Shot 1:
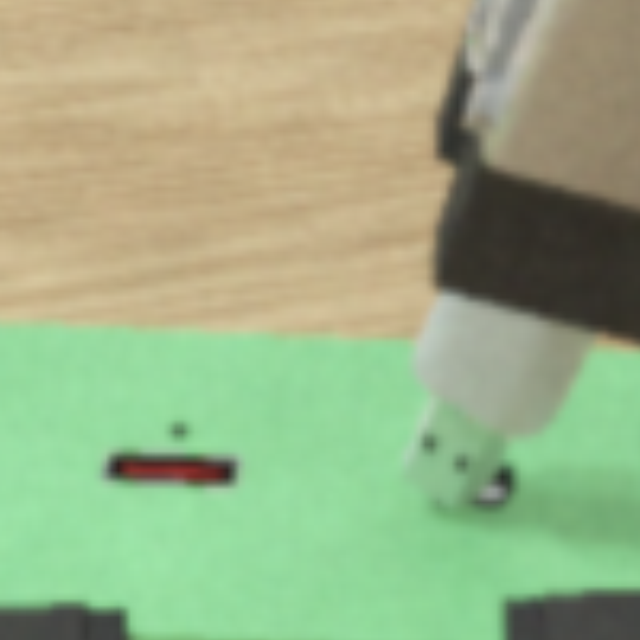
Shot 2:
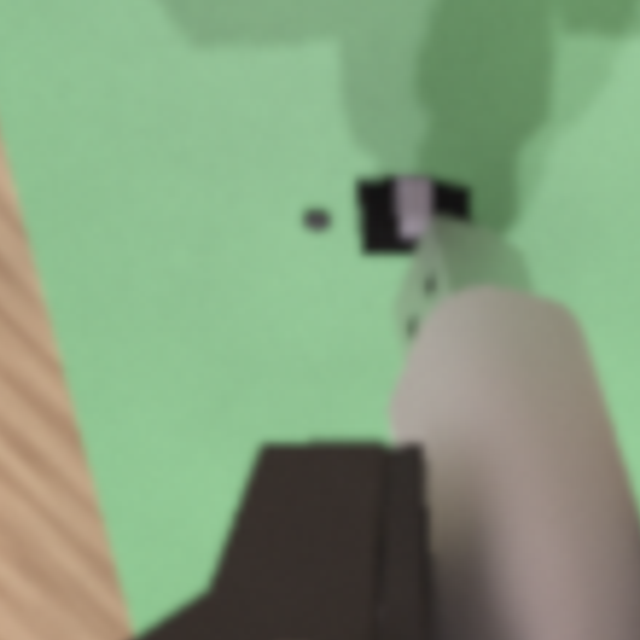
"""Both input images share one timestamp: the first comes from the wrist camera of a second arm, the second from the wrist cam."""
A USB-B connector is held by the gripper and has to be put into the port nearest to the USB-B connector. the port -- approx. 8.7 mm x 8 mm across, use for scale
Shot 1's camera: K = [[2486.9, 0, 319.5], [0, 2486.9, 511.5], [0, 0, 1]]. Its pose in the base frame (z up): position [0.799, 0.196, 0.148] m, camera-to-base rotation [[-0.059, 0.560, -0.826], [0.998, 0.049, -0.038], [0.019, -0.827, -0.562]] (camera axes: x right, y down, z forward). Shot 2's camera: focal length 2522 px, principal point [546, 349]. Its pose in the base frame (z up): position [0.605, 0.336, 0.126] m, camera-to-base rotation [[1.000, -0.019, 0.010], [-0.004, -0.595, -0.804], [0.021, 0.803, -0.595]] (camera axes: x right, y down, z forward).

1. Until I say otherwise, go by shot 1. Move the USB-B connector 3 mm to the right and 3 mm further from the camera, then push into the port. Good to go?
Not yet. Tilt the USB-B connector's back end 17.0° to the left and 8.7° further from the camera, pivoting on its tip. Twist it 23.9° anticlockwise, as seen from its back end. Then make that move, and push it straight in.
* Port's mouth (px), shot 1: [470, 483]
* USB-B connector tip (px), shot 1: [442, 476]
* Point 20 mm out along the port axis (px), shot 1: [481, 303]
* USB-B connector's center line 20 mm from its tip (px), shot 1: [515, 322]
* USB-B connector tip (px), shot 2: [459, 270]
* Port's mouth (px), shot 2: [414, 216]
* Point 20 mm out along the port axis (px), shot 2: [411, 455]
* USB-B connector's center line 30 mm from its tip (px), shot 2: [530, 550]
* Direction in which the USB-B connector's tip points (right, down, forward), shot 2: [-0.17, -0.58, 0.79]
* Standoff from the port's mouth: 3 mm
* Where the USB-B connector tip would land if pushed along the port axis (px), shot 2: [459, 240]
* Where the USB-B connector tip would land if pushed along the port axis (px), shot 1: [440, 499]
